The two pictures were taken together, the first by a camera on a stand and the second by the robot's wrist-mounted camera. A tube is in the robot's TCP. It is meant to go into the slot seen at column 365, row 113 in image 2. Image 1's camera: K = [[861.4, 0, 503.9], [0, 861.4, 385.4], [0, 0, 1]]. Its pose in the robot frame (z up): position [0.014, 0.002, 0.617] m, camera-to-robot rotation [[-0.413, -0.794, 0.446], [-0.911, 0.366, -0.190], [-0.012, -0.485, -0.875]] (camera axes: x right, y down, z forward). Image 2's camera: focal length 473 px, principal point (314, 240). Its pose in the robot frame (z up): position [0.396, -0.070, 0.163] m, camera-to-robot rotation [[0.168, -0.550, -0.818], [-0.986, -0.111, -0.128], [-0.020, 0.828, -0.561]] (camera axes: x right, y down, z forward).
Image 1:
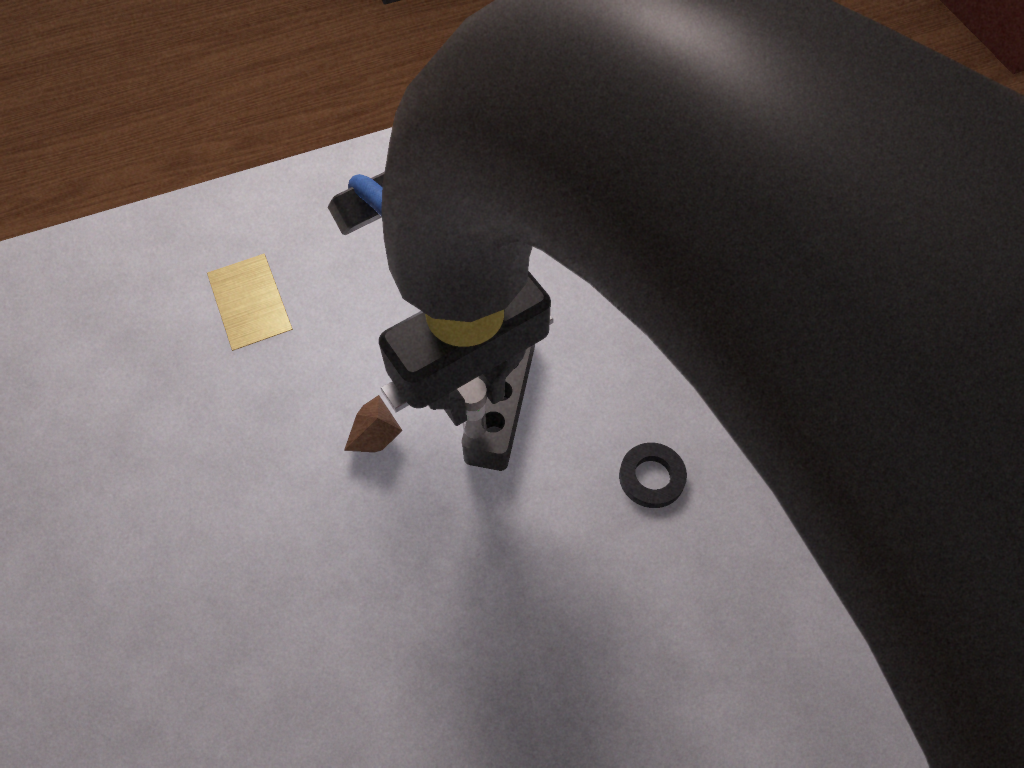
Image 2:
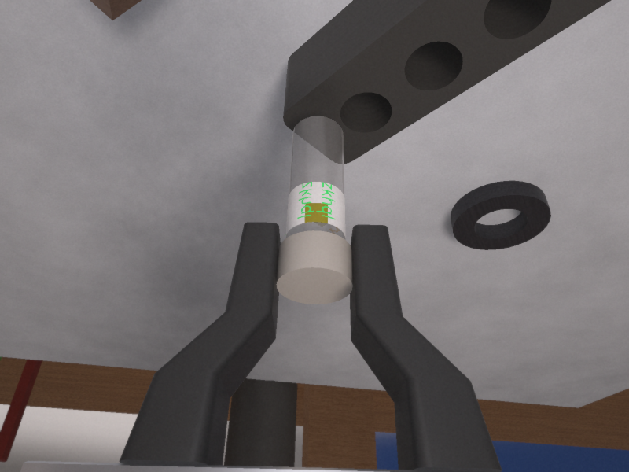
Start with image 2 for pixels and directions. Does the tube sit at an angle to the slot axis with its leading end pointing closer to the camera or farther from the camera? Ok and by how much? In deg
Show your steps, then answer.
If it were straight, the tube would be seen about 43° from end-on
It's seen about 43° from end-on
Its rear end leans 43 - 43 = 0°
Final answer: 0°

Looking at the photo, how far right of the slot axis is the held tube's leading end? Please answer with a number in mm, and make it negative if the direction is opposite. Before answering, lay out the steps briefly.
Leading end at (318, 133), slot at (365, 113)
Gap along the axis ≈ 9.6 mm
Pushed straight in, it lands at (318, 114)
Its miss has a component of 47.5 px left
Scale that way ≈ 2.83 px/mm
Offset = 47.5 / 2.83 = 16.8 mm
Final answer: -16.8

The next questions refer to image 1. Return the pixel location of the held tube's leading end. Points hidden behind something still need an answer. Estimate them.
(474, 428)

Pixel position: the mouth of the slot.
(493, 421)

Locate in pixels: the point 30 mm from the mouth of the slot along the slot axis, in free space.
(492, 403)

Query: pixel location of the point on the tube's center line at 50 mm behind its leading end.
(471, 396)

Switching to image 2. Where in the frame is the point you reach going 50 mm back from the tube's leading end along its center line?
(315, 257)

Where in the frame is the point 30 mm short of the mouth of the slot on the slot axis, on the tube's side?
(369, 177)

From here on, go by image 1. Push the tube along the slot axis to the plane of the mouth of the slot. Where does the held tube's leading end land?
(475, 434)
